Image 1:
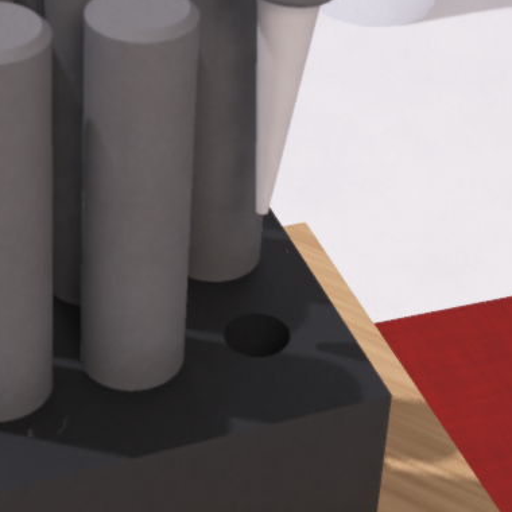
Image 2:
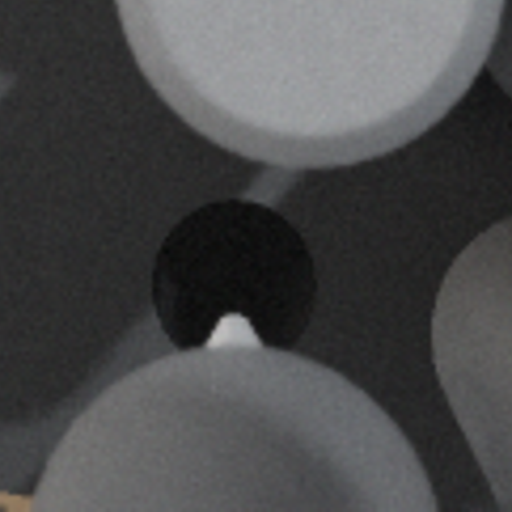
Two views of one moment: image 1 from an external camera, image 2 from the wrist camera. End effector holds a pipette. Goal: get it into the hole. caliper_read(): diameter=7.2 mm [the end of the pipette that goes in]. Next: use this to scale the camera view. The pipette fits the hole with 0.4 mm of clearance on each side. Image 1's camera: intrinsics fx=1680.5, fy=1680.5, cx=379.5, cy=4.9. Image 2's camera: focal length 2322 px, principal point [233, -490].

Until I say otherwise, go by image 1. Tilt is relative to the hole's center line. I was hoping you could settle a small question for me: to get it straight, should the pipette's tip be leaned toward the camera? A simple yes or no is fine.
No
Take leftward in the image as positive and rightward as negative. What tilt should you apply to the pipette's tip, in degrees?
-3°
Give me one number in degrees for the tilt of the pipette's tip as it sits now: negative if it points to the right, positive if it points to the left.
+3°
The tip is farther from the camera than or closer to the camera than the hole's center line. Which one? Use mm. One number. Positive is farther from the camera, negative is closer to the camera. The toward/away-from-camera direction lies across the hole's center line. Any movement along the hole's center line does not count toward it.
-0.3
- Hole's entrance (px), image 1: [257, 334]
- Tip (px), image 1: [261, 210]
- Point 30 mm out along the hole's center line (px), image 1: [272, 127]
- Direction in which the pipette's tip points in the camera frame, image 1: [-0.14, 0.88, 0.45]
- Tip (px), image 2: [233, 332]
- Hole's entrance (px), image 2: [234, 285]
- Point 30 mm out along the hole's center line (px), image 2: [234, 398]
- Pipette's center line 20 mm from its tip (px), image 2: [234, 464]
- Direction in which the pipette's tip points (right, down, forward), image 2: [0.00, 0.13, 0.99]
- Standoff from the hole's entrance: 18.6 mm
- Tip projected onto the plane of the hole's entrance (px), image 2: [233, 272]
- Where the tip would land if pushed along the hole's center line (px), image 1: [252, 336]
